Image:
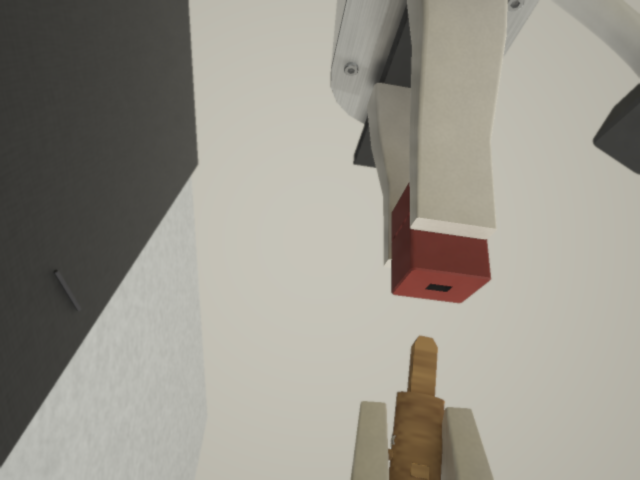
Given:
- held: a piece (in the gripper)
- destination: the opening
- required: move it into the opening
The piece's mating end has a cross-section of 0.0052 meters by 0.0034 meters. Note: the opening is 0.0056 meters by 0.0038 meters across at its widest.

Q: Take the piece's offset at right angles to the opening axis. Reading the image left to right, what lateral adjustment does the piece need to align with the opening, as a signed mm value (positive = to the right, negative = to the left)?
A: +3 mm
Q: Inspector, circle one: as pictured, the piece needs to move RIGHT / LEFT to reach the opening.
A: Right
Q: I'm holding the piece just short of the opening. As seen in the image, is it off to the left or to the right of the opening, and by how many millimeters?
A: To the left, 3 mm
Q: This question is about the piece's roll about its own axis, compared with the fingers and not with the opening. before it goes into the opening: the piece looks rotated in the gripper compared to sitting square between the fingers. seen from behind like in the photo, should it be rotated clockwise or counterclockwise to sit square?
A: counterclockwise
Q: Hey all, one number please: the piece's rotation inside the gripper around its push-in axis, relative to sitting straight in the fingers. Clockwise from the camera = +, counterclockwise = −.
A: 9°
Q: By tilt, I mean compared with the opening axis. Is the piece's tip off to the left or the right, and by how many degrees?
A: The right, 5°
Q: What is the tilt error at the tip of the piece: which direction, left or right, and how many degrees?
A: Right, 5°
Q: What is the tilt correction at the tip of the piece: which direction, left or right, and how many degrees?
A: Left, 5°
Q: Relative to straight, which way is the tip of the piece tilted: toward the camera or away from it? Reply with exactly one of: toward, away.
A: away
